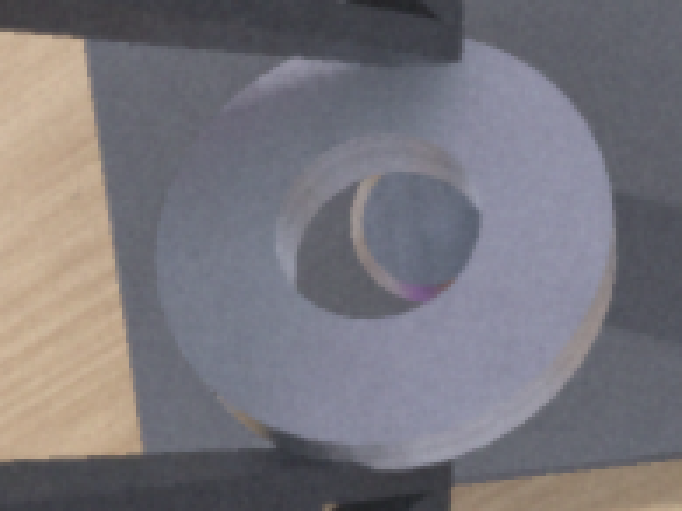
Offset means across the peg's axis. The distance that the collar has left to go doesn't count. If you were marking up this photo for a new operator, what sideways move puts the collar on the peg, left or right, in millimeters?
Left, 1 mm
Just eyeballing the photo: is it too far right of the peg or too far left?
It's too far right.
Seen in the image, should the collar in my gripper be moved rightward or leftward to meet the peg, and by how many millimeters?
Leftward, 1 mm
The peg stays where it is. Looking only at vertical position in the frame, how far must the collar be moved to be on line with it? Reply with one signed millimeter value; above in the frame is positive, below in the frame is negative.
+3 mm
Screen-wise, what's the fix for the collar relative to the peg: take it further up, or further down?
Take it further up on the screen.
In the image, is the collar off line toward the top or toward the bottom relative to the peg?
Toward the bottom
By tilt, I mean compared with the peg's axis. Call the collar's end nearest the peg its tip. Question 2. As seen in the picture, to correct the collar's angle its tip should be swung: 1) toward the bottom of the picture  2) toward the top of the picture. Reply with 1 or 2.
2
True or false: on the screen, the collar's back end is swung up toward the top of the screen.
True
